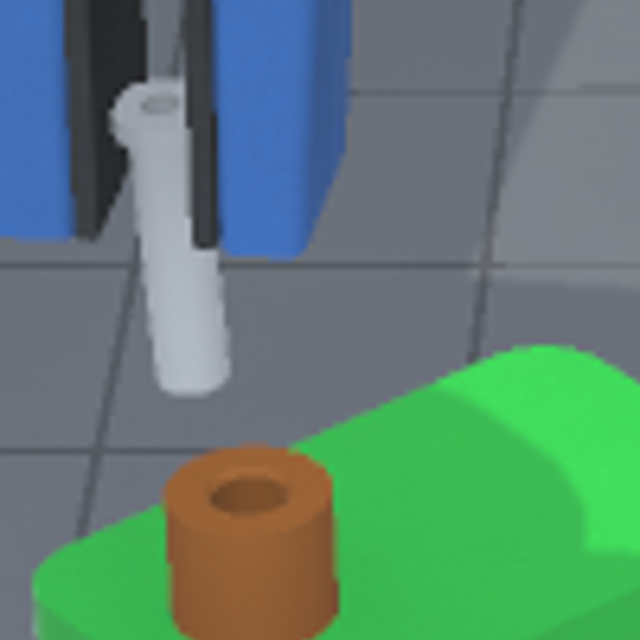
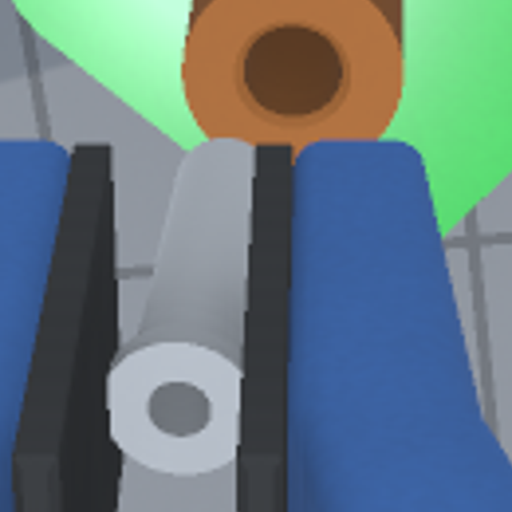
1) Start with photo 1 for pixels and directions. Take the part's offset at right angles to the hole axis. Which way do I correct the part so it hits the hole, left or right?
right

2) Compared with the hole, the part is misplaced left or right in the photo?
Left

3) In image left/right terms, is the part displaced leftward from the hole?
Yes

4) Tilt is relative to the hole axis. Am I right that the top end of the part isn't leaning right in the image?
Yes

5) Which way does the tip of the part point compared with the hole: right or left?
Right

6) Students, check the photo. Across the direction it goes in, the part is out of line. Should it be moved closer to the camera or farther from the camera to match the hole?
Farther
